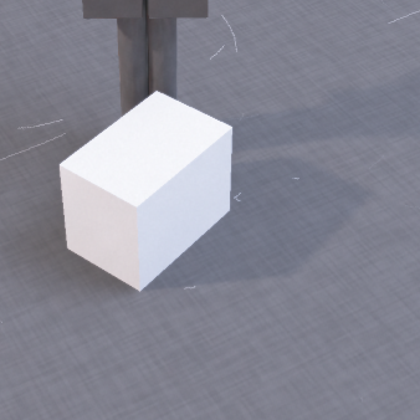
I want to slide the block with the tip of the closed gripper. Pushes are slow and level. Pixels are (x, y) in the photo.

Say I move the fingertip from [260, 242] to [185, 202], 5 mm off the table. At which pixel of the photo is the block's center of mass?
[148, 188]

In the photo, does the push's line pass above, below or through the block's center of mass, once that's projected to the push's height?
Above it

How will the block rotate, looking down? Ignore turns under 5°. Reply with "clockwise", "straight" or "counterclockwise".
counterclockwise
